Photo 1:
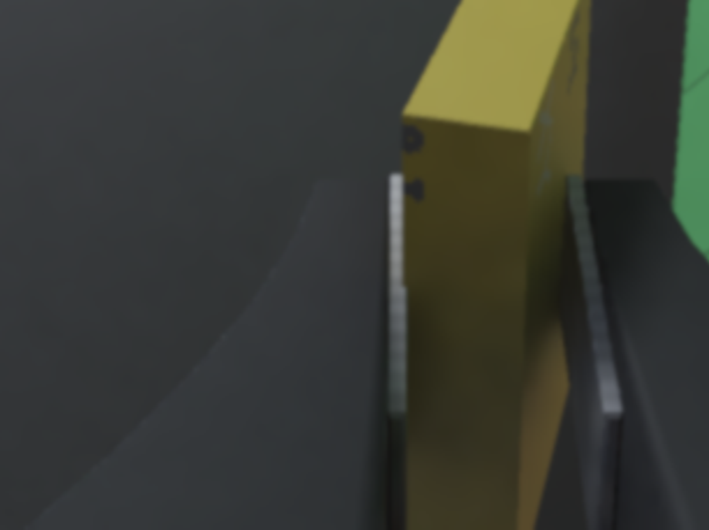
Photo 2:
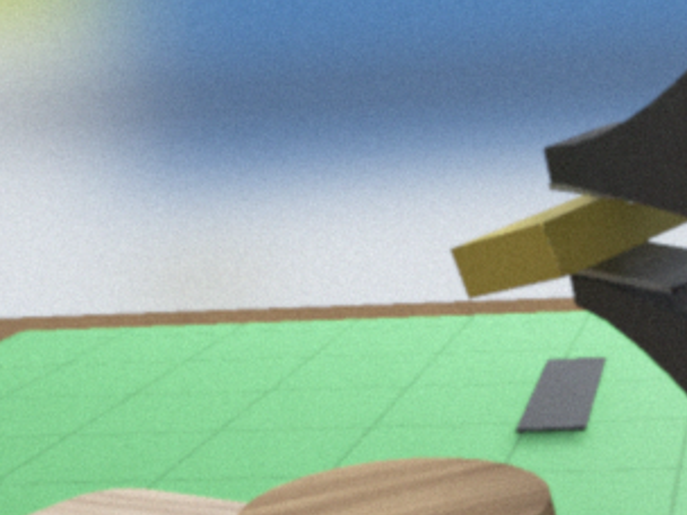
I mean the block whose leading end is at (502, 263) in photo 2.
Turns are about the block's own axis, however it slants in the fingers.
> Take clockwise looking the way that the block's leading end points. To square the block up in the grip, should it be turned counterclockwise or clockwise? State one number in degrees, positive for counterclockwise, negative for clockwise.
15
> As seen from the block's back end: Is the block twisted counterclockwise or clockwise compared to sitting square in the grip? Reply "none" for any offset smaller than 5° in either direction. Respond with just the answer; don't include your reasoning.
Clockwise
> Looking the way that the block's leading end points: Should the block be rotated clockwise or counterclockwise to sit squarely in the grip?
Counterclockwise
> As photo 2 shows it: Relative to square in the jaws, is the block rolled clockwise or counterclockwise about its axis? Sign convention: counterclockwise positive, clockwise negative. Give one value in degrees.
15
